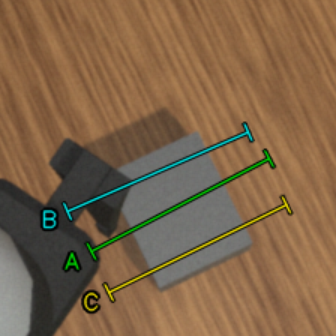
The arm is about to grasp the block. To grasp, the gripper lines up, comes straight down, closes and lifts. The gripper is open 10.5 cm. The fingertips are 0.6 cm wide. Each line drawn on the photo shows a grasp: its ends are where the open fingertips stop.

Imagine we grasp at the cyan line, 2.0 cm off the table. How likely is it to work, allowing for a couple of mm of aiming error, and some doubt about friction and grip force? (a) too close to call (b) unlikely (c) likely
c
